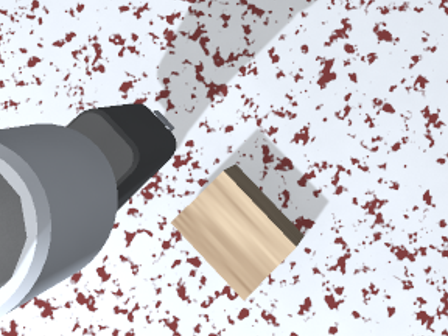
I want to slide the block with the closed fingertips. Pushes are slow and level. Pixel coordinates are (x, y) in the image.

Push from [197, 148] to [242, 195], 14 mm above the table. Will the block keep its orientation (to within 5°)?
No
